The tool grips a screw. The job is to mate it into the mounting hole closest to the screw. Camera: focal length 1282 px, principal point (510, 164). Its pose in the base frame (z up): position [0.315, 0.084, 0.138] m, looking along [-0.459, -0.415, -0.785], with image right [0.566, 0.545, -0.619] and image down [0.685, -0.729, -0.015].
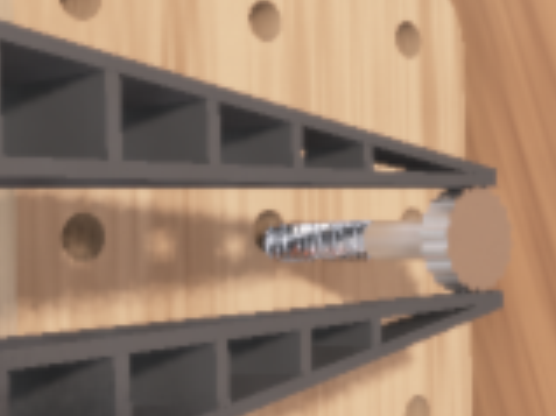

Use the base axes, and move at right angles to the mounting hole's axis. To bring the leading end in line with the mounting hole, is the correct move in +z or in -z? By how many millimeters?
0 mm
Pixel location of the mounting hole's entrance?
(269, 230)
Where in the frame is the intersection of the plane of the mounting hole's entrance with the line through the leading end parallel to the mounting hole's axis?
(270, 242)
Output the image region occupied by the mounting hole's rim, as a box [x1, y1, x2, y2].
[252, 209, 285, 252]
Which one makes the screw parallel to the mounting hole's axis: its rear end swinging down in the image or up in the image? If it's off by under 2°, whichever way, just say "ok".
ok
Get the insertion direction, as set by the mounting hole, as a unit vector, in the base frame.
[-0.70, -0.72, 0.00]
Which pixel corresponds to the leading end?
(278, 242)
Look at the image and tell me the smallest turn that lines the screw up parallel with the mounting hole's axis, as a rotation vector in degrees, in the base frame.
[0, 0, 0]
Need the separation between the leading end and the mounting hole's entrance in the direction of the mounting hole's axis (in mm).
2
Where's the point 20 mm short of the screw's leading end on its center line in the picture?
(372, 240)
